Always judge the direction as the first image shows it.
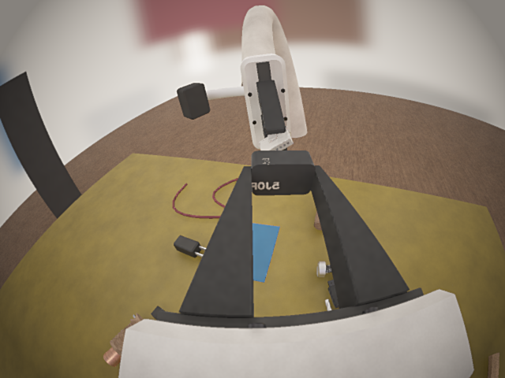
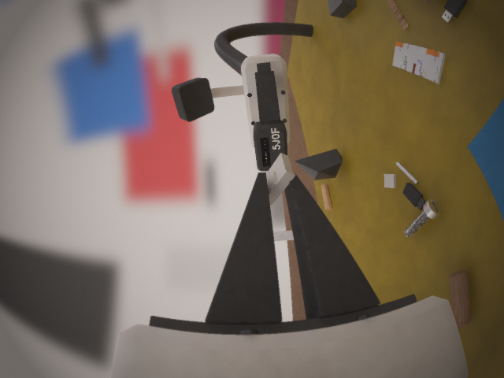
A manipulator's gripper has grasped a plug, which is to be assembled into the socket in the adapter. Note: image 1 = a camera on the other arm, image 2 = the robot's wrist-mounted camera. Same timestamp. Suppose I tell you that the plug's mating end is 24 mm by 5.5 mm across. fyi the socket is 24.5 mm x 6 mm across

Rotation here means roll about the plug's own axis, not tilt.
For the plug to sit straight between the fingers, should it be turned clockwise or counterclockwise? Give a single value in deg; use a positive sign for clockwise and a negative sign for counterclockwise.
+26

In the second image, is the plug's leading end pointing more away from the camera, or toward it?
away
